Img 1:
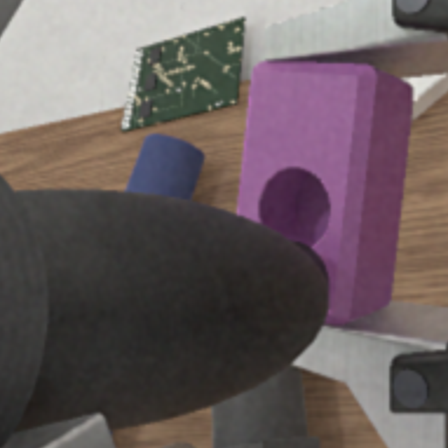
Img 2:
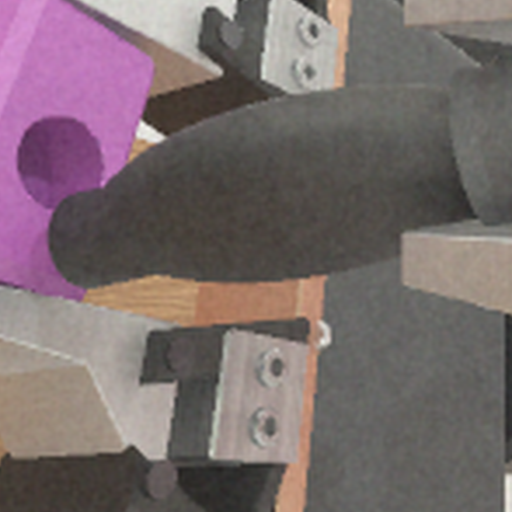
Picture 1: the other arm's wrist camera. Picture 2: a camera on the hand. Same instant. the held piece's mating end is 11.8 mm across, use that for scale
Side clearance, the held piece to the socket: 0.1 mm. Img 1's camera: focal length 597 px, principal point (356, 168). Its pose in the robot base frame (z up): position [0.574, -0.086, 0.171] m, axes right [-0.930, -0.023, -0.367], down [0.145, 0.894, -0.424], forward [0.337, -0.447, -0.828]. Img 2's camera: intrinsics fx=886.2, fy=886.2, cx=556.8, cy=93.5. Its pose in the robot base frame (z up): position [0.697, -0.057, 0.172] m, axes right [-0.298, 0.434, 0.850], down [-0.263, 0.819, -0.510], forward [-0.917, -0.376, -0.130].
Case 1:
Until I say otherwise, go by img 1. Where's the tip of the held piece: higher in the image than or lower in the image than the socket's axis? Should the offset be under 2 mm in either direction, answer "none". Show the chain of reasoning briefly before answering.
Tip at (290, 284), socket at (293, 209)
Gap along the axis ≈ 3.8 mm
Pushed straight in, it lands at (305, 280)
Its miss has a component of 72.1 px toward the bottom of the picture
Scale that way ≈ 7.12 px/mm
Offset = 72.1 / 7.12 = 10.1 mm
So: lower

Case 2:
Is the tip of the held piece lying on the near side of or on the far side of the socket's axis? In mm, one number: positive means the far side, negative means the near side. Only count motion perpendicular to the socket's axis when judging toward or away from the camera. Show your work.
Img 1: tip at (290, 284), socket at (293, 209)
Img 2: tip at (83, 241), socket at (63, 163)
Let g be the gap along the axis, d the offset away from img 1's camera, and s the offset downward in img 1
s ≈ 10.1 mm
In img 1 it looks 0.9 mm out along the axis: 0.55 g + 0.83 d - 0.09 s = 0.9
In img 2 it looks 0.0 mm out along the axis: 0.63 g - 0.73 d - 0.26 s = 0.0
Solving: g = 3.8 mm, d = -0.3 mm
So: -0.3

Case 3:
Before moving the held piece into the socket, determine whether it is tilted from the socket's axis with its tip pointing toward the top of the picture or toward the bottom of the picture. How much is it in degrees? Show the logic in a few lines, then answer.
Tip at (290, 284)
30 mm back along its center line: (150, 297)
If it were straight, that would be at (105, 332)
The difference has a component of 29.4 px toward the top of the picture
At about 11.46 px/mm, that's 29.4 / 11.46 = 2.6 mm
Its tail end leans asin(2.6 / 30) = 5° that way, so its tip points toward the bottom of the picture
So: down, 5°

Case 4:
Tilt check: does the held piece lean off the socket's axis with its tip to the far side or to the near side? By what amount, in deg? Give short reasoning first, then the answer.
Tip at (290, 284)
30 mm back along its center line: (150, 297)
If it were straight, that would be at (105, 332)
The difference has a component of 42.8 px to the near side
At about 8.03 px/mm, that's 42.8 / 8.03 = 5.3 mm
Its tail end leans asin(5.3 / 30) = 10° that way, so its tip points to the far side
So: far side, 10°
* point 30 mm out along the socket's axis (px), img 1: (124, 219)
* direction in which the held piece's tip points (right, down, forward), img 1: [0.30, 0.15, 0.94]
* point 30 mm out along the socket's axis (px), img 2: (251, 120)
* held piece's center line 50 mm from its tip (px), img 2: (473, 151)
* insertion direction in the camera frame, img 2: [-0.91, 0.19, 0.37]
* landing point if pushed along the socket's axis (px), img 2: (61, 244)

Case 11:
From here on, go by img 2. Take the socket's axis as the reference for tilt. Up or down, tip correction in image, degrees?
Up 2°

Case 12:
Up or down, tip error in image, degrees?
Down 2°
